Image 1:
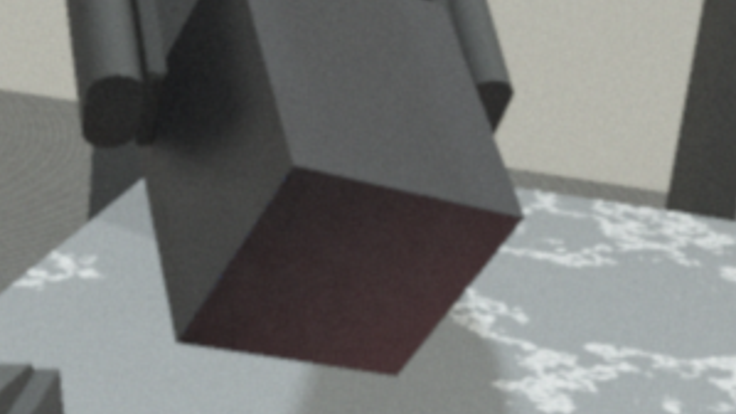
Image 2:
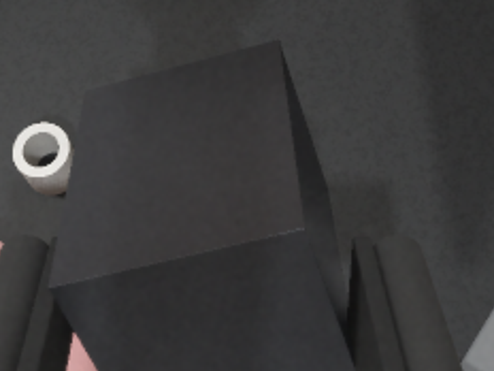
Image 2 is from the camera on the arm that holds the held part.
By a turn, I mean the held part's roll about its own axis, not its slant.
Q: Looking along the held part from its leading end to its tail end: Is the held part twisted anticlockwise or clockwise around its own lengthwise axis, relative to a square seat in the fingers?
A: Clockwise

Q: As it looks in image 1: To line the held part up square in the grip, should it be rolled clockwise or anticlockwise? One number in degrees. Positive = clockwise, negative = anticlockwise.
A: -17

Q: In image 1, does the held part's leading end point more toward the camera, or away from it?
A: Toward

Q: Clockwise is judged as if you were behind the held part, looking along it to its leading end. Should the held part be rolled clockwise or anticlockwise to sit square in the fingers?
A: Clockwise

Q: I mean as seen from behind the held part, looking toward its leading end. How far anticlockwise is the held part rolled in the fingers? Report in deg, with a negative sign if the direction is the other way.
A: 17
